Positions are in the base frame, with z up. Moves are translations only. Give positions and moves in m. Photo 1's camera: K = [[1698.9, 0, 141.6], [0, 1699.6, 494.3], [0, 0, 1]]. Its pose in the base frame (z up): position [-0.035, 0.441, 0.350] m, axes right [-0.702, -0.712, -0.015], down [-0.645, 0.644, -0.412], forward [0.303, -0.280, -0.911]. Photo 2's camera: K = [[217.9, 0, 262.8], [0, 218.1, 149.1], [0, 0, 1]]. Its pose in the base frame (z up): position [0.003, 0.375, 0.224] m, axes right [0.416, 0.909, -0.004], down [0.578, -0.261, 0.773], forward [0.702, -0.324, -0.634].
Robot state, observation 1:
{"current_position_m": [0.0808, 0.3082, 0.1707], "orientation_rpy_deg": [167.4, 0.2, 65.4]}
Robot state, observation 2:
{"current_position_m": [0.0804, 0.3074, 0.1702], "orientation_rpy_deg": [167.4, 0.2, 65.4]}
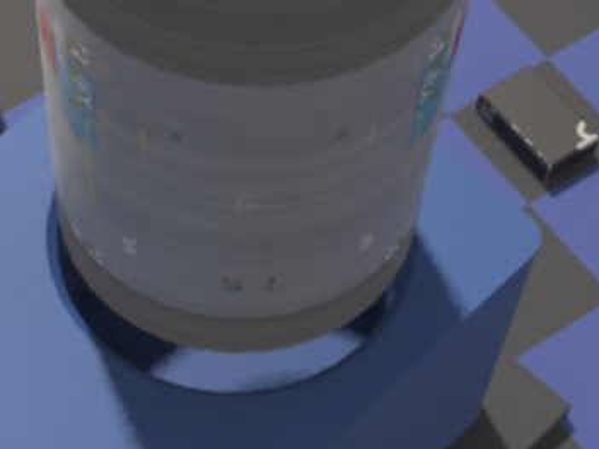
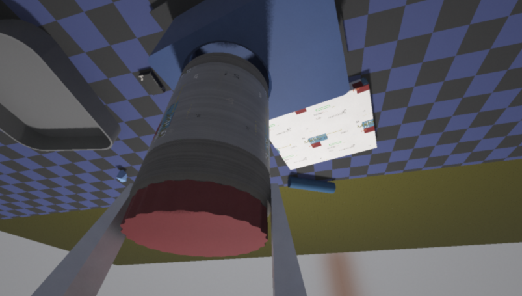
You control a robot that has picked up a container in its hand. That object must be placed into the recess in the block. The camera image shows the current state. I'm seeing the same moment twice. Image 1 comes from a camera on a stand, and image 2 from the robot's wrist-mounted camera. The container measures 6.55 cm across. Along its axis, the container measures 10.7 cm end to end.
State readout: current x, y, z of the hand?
[0.0804, 0.3074, 0.1702]
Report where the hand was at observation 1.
[0.0808, 0.3082, 0.1707]
